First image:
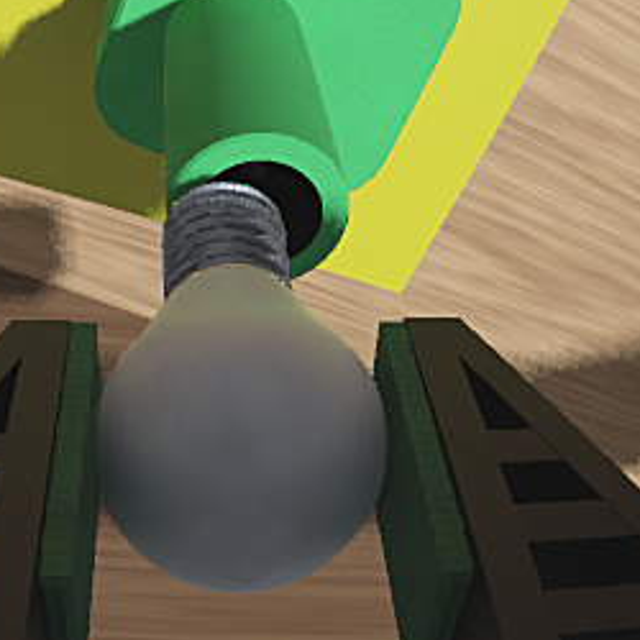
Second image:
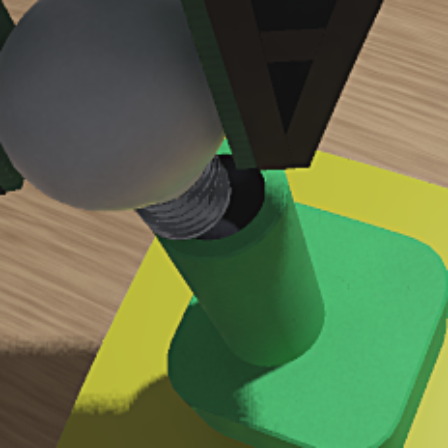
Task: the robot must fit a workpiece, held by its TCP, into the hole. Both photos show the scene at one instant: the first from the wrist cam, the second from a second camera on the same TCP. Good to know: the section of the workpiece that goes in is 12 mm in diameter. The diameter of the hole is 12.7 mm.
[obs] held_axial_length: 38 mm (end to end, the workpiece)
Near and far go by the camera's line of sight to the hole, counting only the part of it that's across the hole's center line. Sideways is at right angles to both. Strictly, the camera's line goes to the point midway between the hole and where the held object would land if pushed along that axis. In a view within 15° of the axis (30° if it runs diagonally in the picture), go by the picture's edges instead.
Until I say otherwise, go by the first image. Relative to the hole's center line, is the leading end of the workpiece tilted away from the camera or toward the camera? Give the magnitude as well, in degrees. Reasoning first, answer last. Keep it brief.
If it were straight, the workpiece would be seen about 35° from end-on
It's seen about 41° from end-on
Its rear end leans 41 - 35 = 6° away from the camera, so its leading end points toward the camera
Final answer: Toward, 6 degrees

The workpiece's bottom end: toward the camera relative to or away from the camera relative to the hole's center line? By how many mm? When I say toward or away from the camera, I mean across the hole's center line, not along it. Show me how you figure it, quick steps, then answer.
The first image: leading end at (222, 226), hole at (258, 215)
The second image: leading end at (186, 198), hole at (216, 195)
Let g be the gap along the axis, d the offset away from the first image's camera, and s the offset to the right in the first image
s ≈ -3.6 mm
In the first image it looks 0.5 mm out along the axis: 0.56 g + 0.83 d + 0.03 s = 0.5
In the second image it looks 1.3 mm out along the axis: 0.57 g - 0.77 d - 0.28 s = 1.3
Solving: g = 0.8 mm, d = 0.2 mm
Final answer: Away, 0.2 mm
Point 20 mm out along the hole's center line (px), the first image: (276, 352)
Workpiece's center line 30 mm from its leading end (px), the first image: (242, 483)
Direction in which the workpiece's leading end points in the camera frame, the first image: [0.02, -0.72, 0.70]
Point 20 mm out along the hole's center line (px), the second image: (172, 98)
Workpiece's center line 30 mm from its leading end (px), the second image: (101, 70)
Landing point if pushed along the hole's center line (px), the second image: (188, 201)
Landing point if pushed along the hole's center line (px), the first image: (222, 221)
